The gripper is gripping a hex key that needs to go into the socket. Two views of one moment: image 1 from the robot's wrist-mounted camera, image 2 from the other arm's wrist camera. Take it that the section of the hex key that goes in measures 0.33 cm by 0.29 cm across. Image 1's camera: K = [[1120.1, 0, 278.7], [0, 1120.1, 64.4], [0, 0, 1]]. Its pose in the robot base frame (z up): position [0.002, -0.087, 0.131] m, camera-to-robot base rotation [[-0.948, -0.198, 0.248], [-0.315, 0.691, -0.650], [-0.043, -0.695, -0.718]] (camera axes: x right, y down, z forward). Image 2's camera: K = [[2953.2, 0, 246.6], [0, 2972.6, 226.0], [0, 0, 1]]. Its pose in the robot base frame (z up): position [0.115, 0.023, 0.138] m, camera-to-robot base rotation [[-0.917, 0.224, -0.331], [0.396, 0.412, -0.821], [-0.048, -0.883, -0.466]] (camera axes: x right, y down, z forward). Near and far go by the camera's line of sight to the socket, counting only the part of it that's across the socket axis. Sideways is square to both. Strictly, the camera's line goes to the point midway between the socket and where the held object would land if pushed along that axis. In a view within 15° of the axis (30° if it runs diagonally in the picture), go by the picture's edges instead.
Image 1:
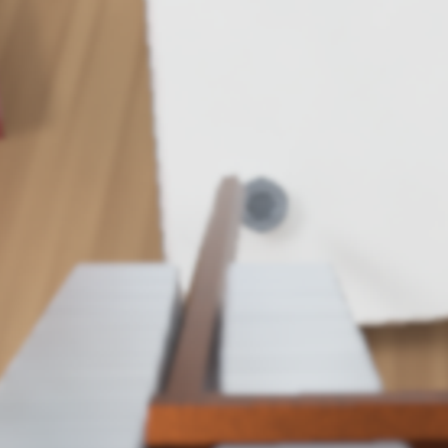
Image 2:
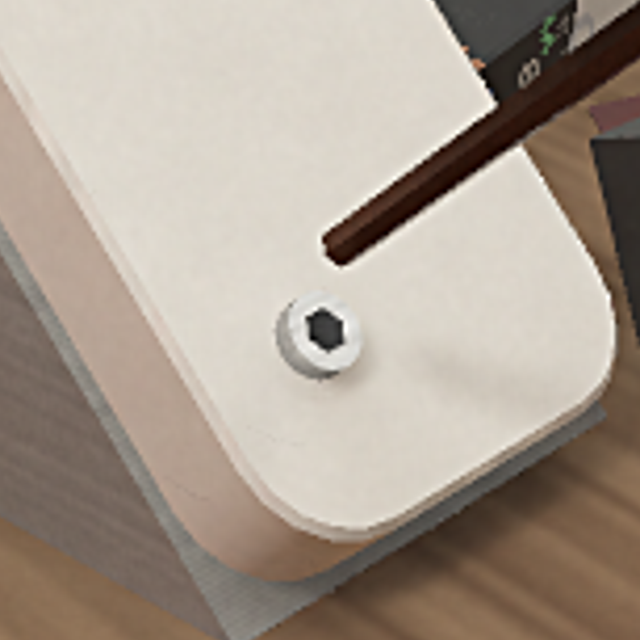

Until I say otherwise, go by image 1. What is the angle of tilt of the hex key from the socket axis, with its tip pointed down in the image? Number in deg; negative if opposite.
-1

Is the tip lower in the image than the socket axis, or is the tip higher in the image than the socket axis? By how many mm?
3.9 mm higher

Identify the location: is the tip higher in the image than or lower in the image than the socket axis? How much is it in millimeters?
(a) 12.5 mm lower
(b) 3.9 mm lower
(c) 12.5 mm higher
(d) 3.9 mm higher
d

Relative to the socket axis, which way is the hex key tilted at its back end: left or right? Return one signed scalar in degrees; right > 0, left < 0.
0

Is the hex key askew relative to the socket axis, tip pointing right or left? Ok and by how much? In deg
0 deg

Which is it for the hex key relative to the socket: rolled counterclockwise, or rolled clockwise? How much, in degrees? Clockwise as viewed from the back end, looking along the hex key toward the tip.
Hard to tell from this view: probably between 22 deg clockwise and 6 deg counterclockwise. A closer look or another angle would help.

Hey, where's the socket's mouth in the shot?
[261, 206]

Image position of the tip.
[230, 187]

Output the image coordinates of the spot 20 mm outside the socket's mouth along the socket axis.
[259, 239]

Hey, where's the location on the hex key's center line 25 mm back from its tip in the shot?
[221, 234]

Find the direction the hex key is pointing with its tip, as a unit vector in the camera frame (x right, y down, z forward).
[-0.01, -0.06, 1.00]

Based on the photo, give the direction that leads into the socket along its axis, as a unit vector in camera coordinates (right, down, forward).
[-0.01, -0.04, 1.00]

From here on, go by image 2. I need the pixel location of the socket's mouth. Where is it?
[325, 330]

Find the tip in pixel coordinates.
[338, 249]

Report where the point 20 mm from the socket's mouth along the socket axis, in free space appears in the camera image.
[461, 232]

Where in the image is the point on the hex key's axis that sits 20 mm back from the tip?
[483, 143]

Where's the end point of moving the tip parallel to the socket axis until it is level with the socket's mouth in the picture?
[271, 300]

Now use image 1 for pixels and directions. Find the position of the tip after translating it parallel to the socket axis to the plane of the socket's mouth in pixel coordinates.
[233, 173]

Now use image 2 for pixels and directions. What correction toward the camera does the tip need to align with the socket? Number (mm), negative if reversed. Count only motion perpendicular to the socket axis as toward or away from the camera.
-2.6

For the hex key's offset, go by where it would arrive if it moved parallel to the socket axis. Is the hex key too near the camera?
Yes
